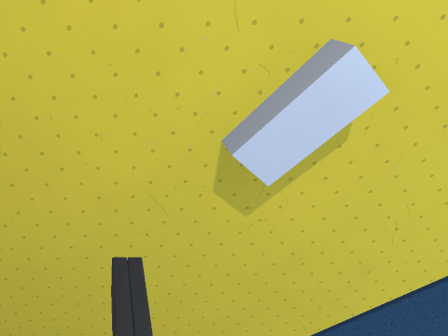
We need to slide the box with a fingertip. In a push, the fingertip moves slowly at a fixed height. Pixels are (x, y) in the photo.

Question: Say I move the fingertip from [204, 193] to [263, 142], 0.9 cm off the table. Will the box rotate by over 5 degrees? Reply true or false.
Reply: false
